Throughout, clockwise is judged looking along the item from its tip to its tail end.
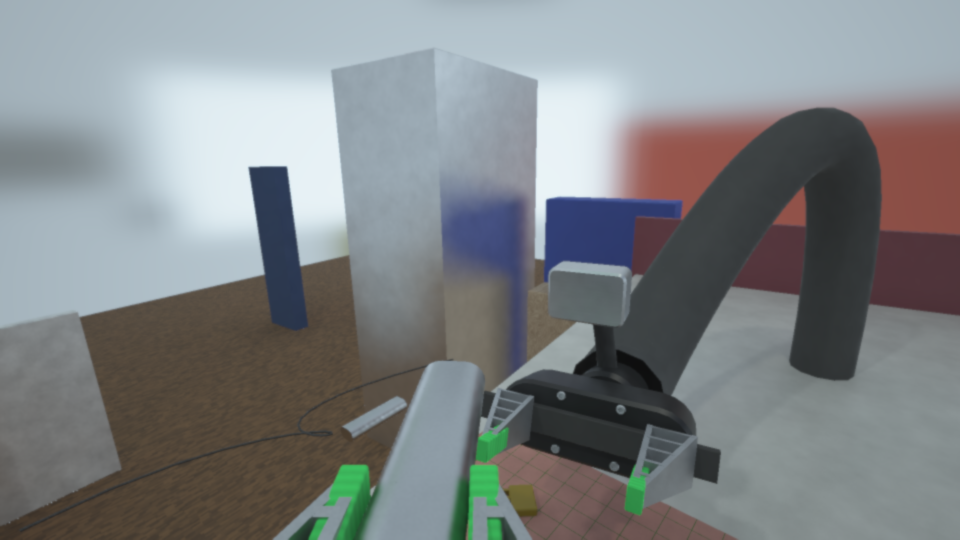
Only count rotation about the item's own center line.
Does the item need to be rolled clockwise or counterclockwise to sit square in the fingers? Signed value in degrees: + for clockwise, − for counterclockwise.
0.0

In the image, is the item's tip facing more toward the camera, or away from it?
away
